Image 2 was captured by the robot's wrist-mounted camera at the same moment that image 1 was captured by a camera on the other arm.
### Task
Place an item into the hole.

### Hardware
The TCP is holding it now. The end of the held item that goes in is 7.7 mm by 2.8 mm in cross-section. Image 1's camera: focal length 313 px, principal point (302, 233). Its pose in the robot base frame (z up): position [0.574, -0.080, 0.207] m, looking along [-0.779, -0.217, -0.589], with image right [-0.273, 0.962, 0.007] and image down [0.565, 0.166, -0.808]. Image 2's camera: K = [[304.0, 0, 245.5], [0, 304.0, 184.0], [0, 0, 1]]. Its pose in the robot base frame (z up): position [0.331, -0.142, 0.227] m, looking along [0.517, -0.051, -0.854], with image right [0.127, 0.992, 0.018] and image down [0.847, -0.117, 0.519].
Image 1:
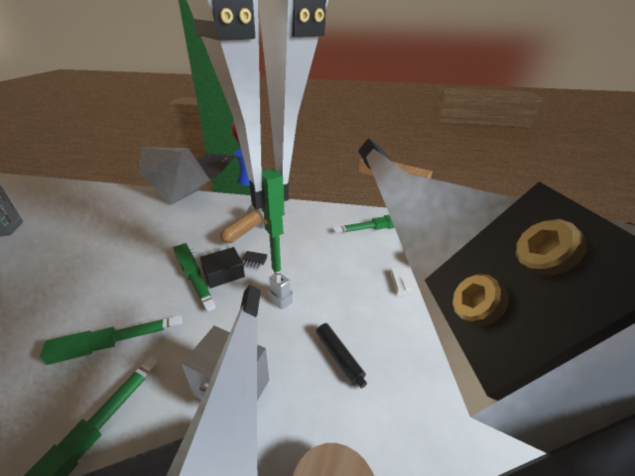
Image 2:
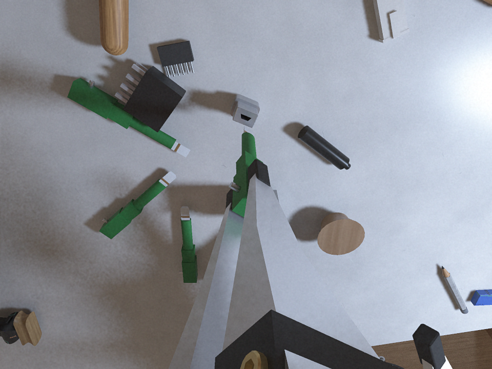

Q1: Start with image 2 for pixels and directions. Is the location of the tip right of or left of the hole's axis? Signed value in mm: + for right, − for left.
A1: 1.2
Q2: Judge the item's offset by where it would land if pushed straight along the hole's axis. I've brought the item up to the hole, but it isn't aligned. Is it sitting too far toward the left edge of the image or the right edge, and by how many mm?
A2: The right edge, 1.2 mm
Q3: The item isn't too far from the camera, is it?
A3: Yes, it is.
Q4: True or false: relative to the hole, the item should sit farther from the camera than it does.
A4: False
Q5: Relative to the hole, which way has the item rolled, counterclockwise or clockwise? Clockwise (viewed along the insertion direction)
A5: clockwise
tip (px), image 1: (277, 280)
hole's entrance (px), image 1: (279, 278)
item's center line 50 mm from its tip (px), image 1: (273, 228)
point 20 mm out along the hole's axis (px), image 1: (278, 259)
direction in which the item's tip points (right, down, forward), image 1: [0.00, 0.81, 0.59]
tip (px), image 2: (247, 130)
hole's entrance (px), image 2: (245, 117)
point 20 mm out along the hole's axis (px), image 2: (245, 128)
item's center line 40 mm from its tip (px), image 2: (249, 156)
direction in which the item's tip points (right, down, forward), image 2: [-0.01, -0.52, 0.85]
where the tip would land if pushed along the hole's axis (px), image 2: (247, 127)
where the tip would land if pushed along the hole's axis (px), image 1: (277, 284)
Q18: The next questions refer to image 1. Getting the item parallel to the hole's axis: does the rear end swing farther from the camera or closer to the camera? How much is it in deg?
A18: 0°
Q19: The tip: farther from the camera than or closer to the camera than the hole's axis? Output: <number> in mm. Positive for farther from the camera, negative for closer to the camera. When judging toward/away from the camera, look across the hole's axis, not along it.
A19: -7.1
